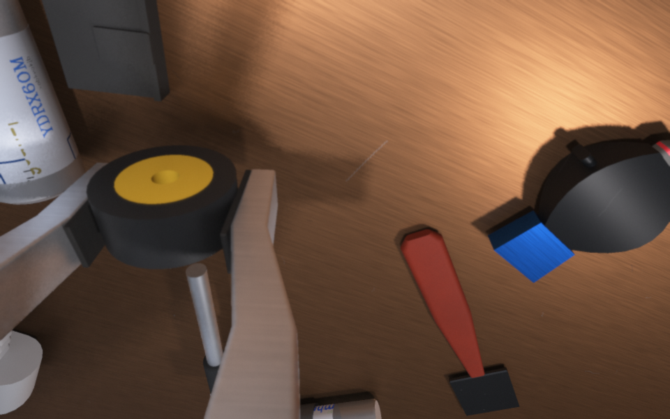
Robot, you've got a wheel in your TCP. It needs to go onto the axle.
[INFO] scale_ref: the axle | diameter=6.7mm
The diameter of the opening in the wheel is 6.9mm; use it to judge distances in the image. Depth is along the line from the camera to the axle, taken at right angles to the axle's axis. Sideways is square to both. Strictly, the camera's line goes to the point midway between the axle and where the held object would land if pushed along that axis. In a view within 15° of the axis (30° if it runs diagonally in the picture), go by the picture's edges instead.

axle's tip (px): [196, 270]
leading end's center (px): [176, 225]
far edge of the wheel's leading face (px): [169, 192]
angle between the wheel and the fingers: 92°
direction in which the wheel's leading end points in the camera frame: [-0.06, 0.81, 0.58]

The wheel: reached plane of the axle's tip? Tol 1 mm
no
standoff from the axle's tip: 24.6 mm
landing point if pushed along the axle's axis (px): [190, 283]

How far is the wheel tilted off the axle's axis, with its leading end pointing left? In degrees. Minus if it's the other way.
0

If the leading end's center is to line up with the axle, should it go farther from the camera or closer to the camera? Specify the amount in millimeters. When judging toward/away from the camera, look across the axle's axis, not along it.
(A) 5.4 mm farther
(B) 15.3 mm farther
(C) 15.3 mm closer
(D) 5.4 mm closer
A

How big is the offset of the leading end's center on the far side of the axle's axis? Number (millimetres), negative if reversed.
-5.4
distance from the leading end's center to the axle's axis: 6.0 mm
